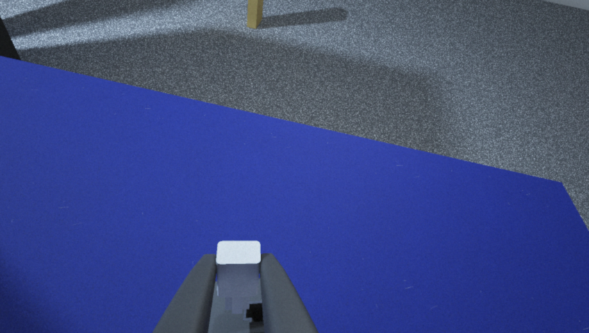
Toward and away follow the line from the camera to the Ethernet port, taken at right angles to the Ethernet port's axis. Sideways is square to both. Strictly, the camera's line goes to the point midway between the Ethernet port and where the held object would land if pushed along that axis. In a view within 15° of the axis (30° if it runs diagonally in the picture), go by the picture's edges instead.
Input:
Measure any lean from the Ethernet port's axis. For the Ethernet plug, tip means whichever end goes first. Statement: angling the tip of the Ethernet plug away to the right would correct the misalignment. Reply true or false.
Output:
true

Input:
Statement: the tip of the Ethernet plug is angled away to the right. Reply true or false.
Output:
false

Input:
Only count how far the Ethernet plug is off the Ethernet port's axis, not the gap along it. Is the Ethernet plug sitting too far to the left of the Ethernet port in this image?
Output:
Yes

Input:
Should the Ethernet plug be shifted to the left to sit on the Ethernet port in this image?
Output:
No

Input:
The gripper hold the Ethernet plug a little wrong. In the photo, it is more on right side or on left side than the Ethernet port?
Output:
Left side

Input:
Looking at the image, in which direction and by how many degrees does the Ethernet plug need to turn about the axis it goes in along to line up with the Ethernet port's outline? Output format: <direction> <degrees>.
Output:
clockwise 6
